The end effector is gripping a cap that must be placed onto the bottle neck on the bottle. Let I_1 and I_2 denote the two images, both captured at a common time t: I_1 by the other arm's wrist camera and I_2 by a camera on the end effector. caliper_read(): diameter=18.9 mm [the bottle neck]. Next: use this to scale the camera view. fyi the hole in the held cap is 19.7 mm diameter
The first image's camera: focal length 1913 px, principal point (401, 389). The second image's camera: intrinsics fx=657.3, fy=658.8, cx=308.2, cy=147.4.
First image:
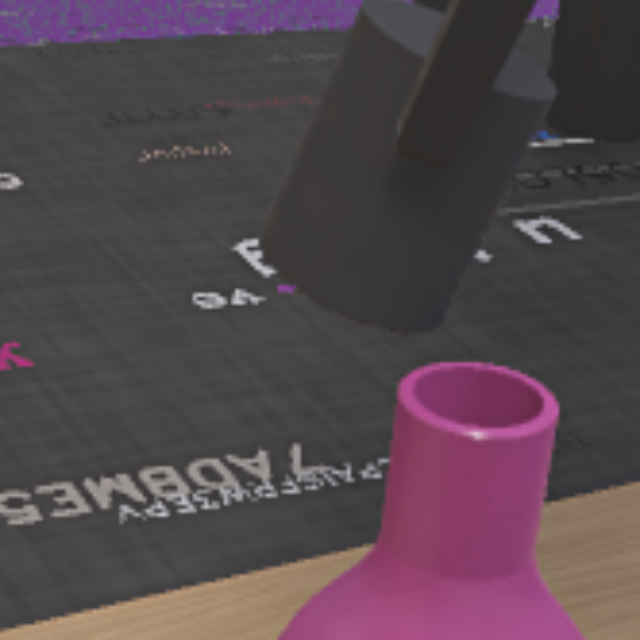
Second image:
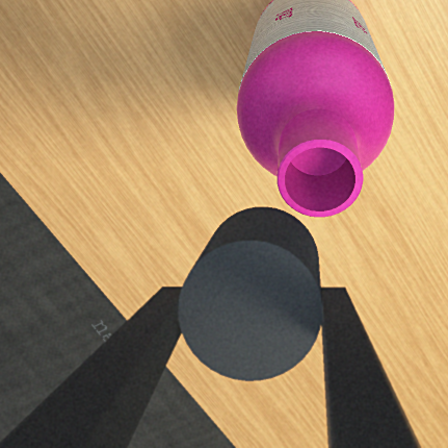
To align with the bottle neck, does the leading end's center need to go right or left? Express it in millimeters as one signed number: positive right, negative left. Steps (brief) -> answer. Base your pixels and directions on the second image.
Leading end at (262, 262), bottle neck at (320, 180)
Gap along the axis ≈ 8.1 mm
Pushed straight on, it lands at (264, 242)
Its miss has a component of 54.2 px left
Scale that way ≈ 4.49 px/mm
Offset = 54.2 / 4.49 = 12.1 mm
Final answer: 12.1
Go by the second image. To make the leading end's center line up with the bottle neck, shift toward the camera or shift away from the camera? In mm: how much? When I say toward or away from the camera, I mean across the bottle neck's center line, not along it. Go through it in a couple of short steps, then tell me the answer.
The second image: leading end at (262, 262), bottle neck at (320, 180)
The first image: leading end at (351, 279), bottle neck at (478, 396)
Let g be the gap along the axis, d the offset away from the second image's camera, and s the offset to the right in the second image
s ≈ -12.1 mm
In the second image it looks 16.8 mm out along the axis: 0.44 g + 0.89 d + 0.09 s = 16.8
In the first image it looks 11.9 mm out along the axis: 0.9 g - 0.04 d - 0.44 s = 11.9
Solving: g = 8.0 mm, d = 16.1 mm
Final answer: 16.1 mm toward
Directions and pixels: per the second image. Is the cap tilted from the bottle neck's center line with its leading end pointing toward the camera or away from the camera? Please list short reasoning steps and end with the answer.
If it were straight, the cap would be seen about 33° from end-on
It's seen about 16° from end-on
Its rear end leans 33 - 16 = 17° toward the camera, so its leading end points away from the camera
Final answer: away
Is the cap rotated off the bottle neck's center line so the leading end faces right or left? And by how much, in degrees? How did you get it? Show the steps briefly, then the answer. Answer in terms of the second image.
Leading end at (262, 262)
30 mm back along its center line: (250, 309)
If it were straight, that would be at (253, 357)
The difference has a component of 3.2 px left
At about 5.8 px/mm, that's 3.2 / 5.8 = 0.6 mm
Its rear end leans asin(0.6 / 30) = 1° that way, so its leading end points right
Final answer: 1 degree right
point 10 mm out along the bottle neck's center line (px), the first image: (489, 319)
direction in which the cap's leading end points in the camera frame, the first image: [-0.41, 0.82, 0.39]
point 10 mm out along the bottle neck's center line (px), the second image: (321, 201)
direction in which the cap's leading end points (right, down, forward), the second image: [0.00, -0.09, 1.00]
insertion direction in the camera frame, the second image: [-0.01, -0.39, 0.92]
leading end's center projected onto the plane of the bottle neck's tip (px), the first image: (345, 339)
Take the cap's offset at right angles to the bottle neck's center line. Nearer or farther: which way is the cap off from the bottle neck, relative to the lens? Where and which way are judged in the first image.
Farther
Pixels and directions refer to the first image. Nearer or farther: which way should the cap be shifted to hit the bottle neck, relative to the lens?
Nearer
